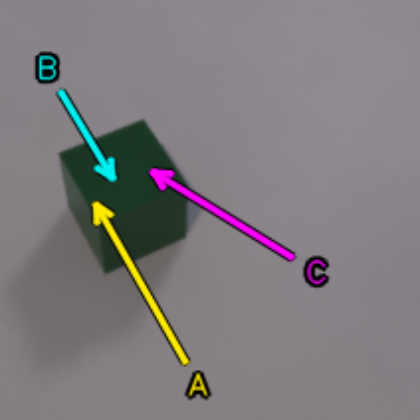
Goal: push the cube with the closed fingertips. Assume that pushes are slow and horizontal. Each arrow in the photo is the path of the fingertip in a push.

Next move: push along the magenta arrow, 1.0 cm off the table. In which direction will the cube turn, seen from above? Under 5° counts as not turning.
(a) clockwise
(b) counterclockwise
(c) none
b
